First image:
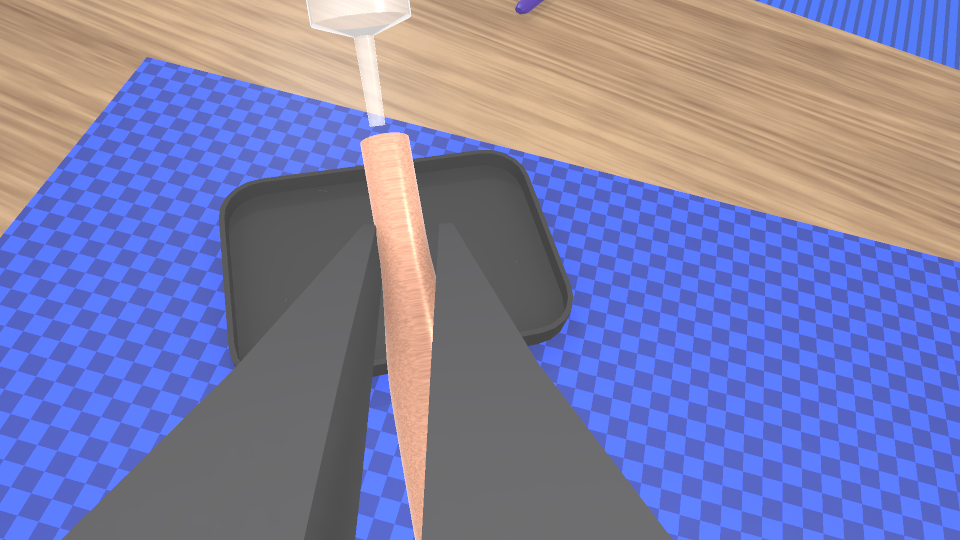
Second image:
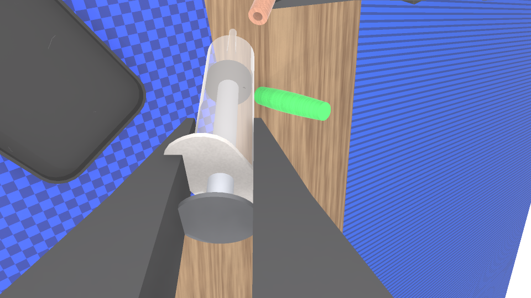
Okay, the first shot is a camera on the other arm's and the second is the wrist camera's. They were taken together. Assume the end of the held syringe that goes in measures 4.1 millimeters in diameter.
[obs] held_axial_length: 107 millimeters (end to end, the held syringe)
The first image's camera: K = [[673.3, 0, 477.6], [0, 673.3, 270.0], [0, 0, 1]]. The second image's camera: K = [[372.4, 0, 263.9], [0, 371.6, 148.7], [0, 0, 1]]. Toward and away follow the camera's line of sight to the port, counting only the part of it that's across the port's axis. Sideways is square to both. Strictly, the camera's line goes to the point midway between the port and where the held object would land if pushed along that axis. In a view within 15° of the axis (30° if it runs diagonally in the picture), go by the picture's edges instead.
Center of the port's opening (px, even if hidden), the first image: (384, 140)
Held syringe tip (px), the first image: (377, 125)
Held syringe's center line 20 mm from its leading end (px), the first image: (362, 28)
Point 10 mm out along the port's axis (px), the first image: (376, 91)
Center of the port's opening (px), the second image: (257, 16)
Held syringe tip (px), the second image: (232, 31)
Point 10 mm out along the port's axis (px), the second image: (252, 29)
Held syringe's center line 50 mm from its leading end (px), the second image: (227, 96)
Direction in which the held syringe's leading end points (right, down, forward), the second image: [-0.02, -0.73, 0.68]
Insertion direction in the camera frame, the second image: [0.26, -0.79, 0.55]
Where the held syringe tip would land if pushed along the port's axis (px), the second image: (237, 23)
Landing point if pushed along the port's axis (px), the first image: (383, 156)
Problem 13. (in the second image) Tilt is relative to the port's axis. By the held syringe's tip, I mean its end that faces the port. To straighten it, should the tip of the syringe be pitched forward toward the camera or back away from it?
The tip should be pitched forward toward the camera.
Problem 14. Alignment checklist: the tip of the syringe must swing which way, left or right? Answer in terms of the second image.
right
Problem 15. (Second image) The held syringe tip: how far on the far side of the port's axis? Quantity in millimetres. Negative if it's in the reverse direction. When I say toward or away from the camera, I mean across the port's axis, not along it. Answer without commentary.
+10
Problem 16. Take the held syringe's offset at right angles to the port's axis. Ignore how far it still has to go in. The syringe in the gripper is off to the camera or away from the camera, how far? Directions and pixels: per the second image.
Away from the camera, 10 mm.
